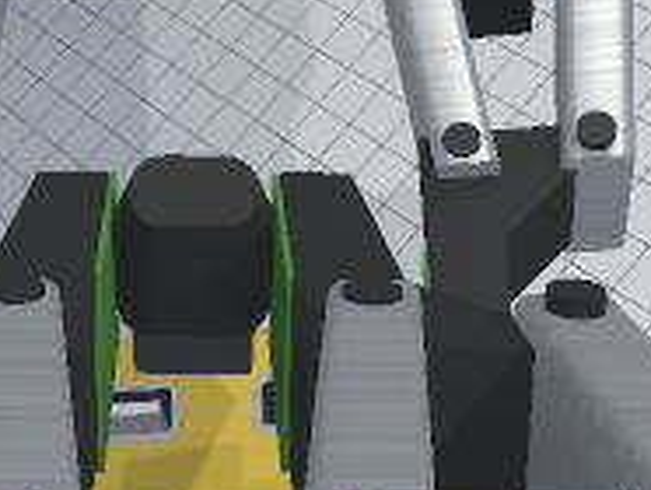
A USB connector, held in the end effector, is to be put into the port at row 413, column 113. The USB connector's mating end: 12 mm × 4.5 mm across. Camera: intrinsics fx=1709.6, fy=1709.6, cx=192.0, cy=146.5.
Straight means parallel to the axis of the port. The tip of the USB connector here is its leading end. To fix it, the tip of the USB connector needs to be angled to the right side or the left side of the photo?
It needs to be angled to the right side.
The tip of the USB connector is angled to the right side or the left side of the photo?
It is angled to the left side.
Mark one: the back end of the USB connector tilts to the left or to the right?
right
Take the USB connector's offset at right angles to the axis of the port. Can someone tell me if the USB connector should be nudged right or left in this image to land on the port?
It should be nudged left.
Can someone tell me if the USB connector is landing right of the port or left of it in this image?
It's landing right of it.
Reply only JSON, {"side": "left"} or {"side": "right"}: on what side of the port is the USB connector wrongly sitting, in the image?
{"side": "right"}
